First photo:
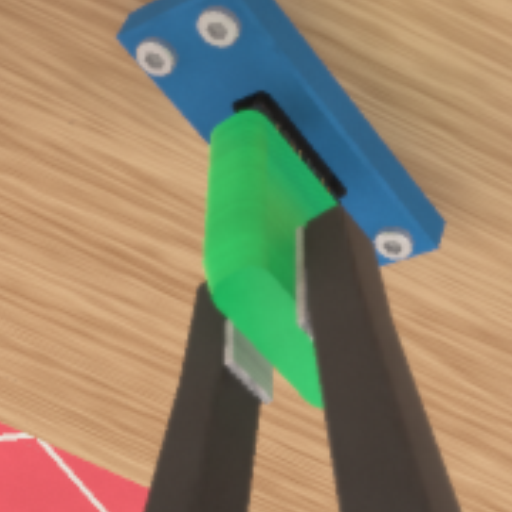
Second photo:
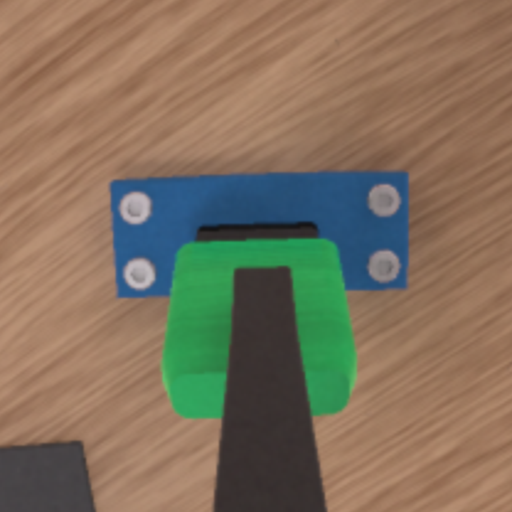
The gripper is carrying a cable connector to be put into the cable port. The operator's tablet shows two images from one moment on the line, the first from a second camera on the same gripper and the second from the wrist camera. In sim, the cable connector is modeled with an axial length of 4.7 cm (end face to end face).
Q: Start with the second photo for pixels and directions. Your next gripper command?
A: Swing the cable connector's rear end 20 degrees toward the top of the picture, pivoting on its leading end. Then push it straight in.
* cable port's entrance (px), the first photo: (290, 149)
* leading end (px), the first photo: (284, 165)
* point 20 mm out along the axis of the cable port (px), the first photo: (256, 231)
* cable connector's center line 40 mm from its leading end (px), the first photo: (288, 309)
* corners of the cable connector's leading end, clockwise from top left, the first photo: (221, 125), (259, 100), (344, 204), (308, 226)
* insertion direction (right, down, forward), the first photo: [0.27, -0.72, 0.63]
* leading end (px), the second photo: (257, 245)
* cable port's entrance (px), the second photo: (257, 242)
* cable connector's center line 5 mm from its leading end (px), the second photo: (257, 257)
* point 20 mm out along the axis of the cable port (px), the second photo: (258, 259)
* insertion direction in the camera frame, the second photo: [-0.01, -0.31, 0.95]
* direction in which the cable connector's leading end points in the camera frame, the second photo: [-0.02, -0.62, 0.78]
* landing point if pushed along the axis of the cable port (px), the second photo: (257, 242)
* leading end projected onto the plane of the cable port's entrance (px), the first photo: (290, 150)
